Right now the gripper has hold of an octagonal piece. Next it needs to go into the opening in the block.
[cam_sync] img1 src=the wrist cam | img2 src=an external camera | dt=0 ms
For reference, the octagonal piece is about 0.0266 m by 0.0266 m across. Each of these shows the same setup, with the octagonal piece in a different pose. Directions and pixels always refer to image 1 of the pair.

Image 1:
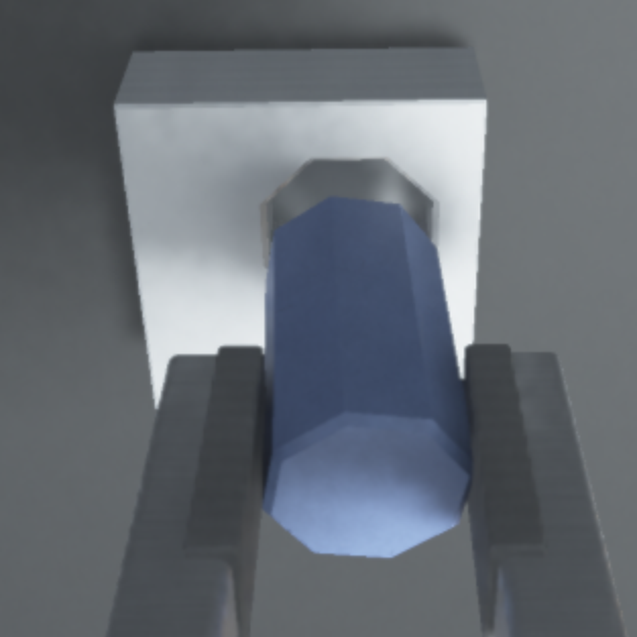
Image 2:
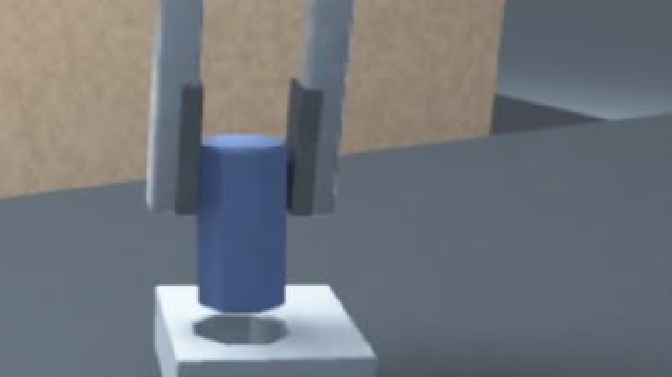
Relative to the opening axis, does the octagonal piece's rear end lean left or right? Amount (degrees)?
Right, 2.3°

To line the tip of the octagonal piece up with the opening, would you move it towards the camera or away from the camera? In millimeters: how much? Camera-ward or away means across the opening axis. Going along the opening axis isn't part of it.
0.0 mm
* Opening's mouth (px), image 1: x=350, y=234

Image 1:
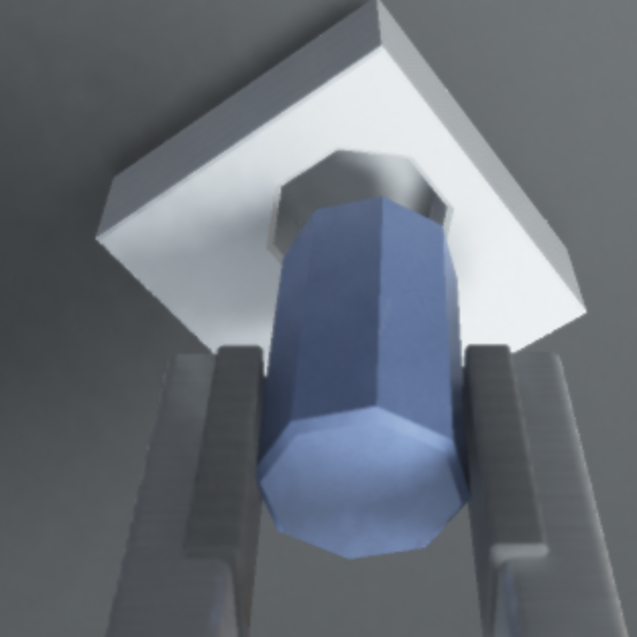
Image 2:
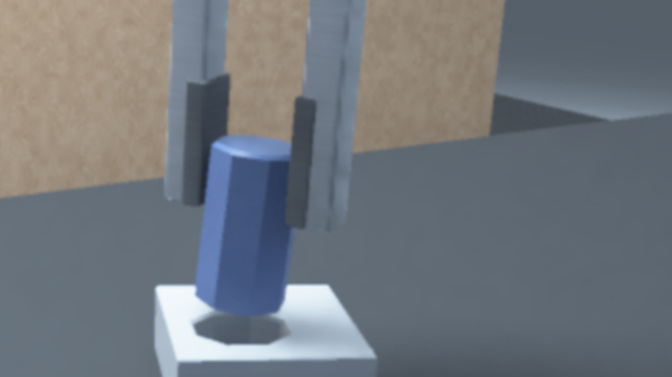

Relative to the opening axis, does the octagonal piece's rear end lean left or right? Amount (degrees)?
Left, 3.5°

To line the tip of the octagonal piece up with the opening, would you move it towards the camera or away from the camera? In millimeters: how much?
Towards, 2.3 mm
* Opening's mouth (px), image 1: x=359, y=228
